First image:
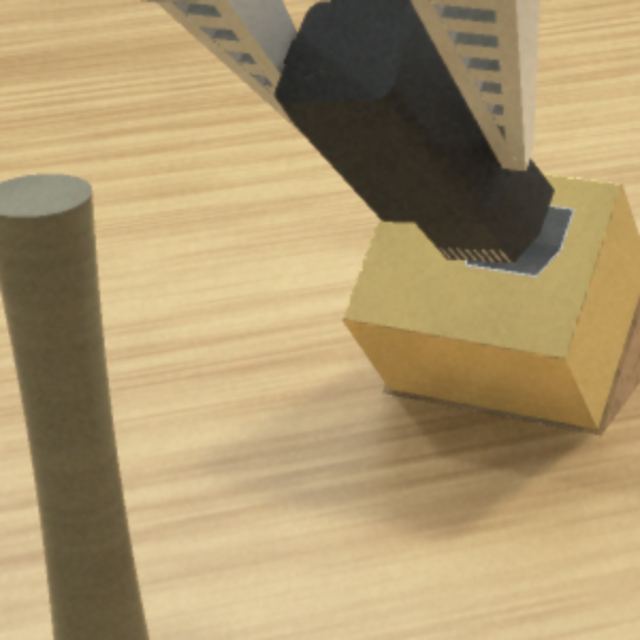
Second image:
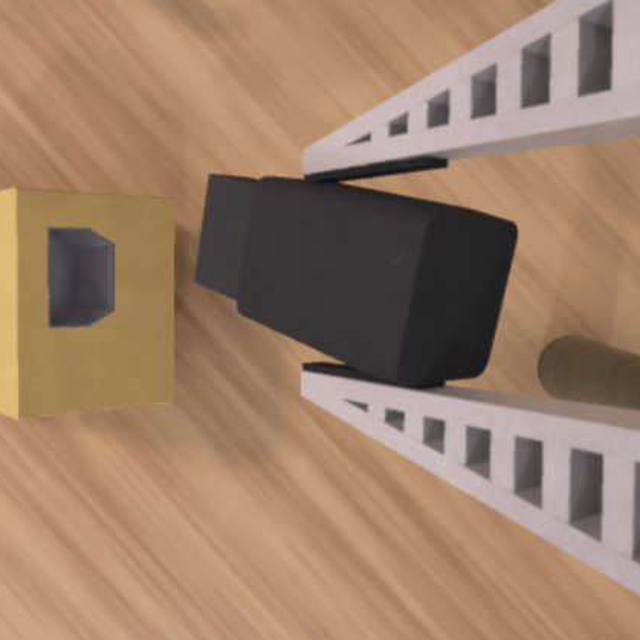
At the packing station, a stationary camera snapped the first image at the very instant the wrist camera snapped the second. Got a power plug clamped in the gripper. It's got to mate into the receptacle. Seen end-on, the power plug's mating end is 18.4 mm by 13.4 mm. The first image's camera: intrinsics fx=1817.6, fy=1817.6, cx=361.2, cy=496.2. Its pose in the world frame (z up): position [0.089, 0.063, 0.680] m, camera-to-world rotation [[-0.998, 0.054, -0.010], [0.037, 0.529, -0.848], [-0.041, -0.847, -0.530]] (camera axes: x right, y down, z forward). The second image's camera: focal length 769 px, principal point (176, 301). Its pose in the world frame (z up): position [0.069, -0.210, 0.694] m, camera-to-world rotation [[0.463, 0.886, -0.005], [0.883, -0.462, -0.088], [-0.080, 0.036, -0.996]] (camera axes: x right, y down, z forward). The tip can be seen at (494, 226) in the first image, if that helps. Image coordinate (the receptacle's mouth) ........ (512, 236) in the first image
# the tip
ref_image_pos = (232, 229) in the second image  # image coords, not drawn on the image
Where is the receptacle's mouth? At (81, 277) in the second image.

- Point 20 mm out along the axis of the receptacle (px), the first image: (486, 178)
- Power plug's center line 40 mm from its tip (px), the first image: (372, 79)
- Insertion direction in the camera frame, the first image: [0.30, 0.36, 0.88]
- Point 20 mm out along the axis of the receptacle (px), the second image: (133, 278)
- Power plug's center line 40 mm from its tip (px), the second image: (412, 287)
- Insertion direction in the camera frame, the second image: [-0.55, -0.03, 0.83]
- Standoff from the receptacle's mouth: 30.2 mm
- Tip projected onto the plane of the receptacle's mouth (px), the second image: (142, 236)
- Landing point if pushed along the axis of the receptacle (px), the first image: (534, 311)
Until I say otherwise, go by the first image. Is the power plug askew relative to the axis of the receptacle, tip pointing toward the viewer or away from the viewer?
Toward
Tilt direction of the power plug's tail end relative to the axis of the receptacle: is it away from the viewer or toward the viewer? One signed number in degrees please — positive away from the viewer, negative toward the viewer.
9
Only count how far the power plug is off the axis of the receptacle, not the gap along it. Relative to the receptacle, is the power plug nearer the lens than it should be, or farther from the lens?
Nearer
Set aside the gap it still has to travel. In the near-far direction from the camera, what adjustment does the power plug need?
Move it farther from the camera.
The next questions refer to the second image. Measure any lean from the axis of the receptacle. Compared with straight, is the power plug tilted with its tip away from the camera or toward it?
It's tilted with its tip away from the camera.
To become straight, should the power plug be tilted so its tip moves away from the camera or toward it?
It should be tilted so its tip moves toward the camera.
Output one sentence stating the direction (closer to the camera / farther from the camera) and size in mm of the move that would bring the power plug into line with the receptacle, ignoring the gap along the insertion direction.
Move it 14.1 mm closer to the camera.
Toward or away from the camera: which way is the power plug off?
Away from the camera
